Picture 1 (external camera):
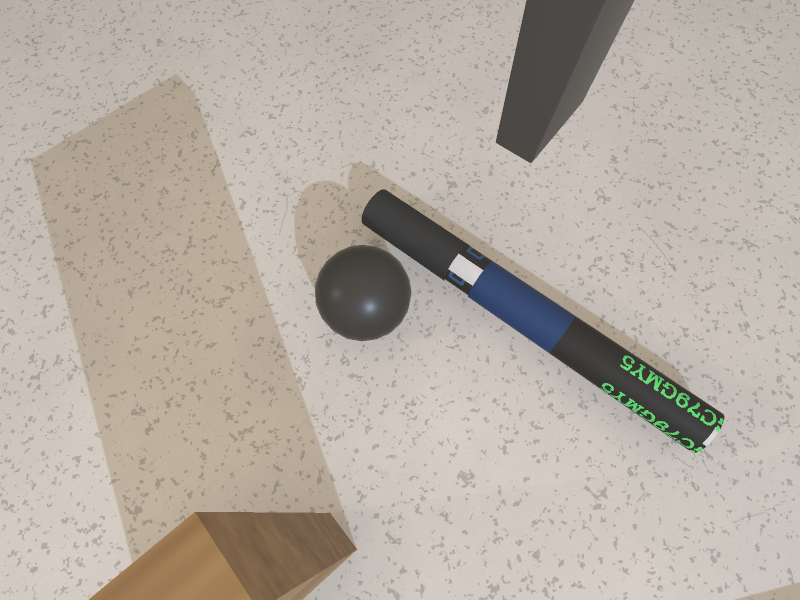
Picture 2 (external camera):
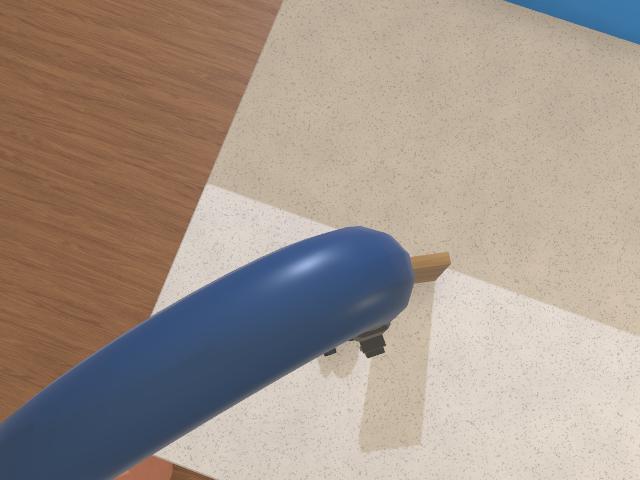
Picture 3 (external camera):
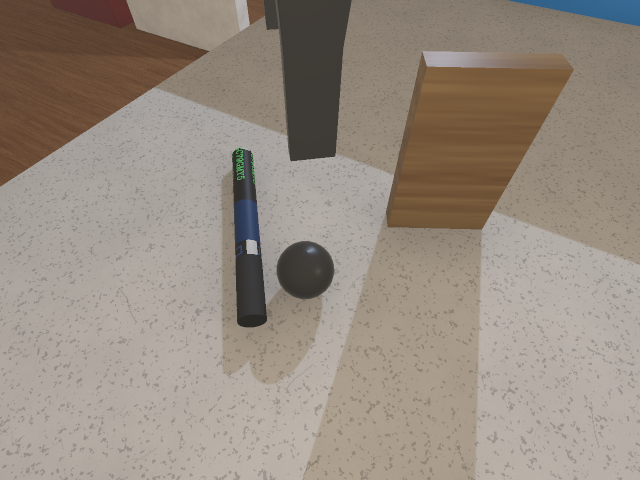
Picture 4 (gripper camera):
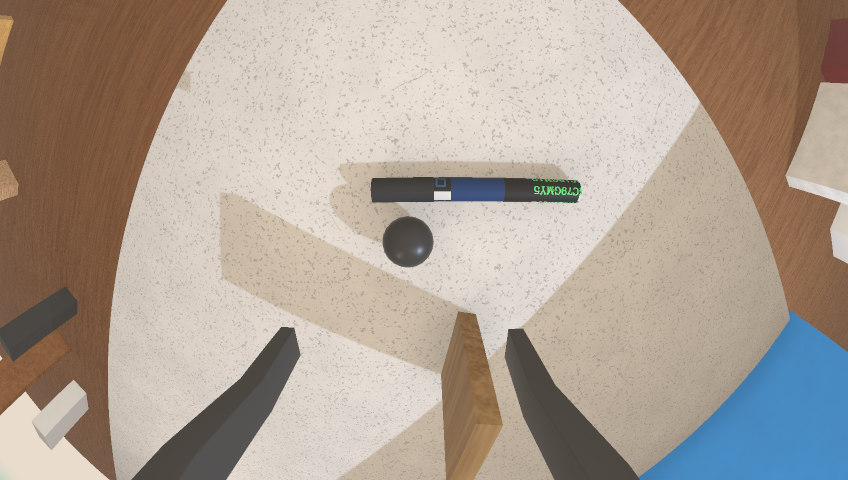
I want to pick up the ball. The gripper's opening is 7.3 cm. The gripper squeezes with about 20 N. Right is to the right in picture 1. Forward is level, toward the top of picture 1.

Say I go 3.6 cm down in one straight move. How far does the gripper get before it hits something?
All the way
